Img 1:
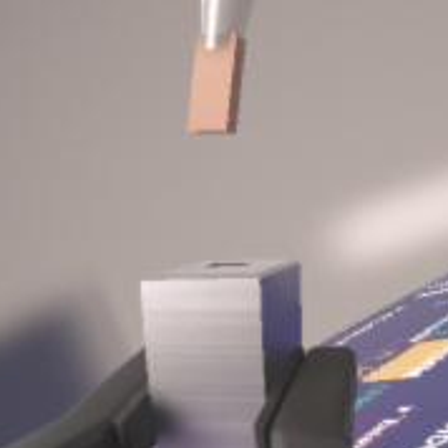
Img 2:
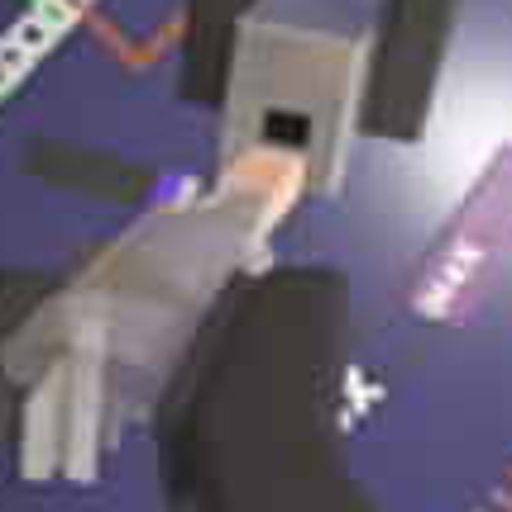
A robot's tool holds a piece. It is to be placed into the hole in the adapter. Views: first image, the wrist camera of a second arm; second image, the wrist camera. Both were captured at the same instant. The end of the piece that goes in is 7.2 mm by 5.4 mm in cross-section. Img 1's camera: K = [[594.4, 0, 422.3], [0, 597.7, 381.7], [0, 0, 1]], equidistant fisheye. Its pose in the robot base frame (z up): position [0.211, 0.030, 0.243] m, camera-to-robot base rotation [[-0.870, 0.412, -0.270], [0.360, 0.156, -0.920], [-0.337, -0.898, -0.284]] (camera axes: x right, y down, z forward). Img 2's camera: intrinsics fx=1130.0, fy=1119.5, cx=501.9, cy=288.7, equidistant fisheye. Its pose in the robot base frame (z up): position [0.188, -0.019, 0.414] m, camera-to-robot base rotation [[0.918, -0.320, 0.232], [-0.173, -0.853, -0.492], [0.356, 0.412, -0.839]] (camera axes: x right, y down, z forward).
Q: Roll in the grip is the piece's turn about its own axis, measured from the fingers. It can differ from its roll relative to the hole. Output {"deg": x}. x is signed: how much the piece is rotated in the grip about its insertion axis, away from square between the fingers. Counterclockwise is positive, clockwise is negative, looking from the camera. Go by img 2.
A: {"deg": -12}
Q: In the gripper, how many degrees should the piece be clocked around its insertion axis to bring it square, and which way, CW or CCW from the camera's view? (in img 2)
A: 12° CCW
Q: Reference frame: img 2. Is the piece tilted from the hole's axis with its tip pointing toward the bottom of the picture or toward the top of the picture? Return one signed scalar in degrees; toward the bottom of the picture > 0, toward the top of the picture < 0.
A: +1
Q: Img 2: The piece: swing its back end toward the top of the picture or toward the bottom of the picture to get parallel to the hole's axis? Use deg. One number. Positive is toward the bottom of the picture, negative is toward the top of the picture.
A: +1
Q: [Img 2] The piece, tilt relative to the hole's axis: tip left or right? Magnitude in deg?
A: right, 4 deg
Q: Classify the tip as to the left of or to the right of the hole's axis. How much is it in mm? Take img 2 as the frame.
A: right, 2.6 mm
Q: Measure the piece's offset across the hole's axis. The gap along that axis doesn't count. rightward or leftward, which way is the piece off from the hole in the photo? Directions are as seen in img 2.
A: rightward
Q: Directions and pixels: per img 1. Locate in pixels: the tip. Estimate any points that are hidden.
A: (212, 132)
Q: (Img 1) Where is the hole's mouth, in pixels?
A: (228, 264)
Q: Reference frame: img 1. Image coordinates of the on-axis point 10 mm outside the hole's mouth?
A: (226, 207)
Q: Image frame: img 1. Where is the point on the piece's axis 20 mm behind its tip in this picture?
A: (224, 23)
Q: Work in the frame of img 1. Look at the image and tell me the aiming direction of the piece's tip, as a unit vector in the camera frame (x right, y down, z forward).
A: [-0.09, 0.96, 0.28]
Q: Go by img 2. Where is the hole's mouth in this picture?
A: (286, 128)
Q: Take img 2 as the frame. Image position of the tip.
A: (275, 170)
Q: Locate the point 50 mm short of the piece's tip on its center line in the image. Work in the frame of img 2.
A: (147, 314)
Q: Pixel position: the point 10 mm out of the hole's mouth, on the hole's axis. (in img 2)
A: (274, 145)
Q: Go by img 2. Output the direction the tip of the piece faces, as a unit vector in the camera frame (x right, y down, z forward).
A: [0.07, -0.38, 0.92]
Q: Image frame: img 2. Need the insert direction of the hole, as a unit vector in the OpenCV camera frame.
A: [0.00, -0.40, 0.92]
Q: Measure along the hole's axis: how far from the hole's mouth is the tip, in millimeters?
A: 23.4 mm
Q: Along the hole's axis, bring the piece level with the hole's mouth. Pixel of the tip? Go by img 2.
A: (302, 126)
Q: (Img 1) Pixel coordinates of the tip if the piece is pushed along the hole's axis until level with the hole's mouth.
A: (213, 265)
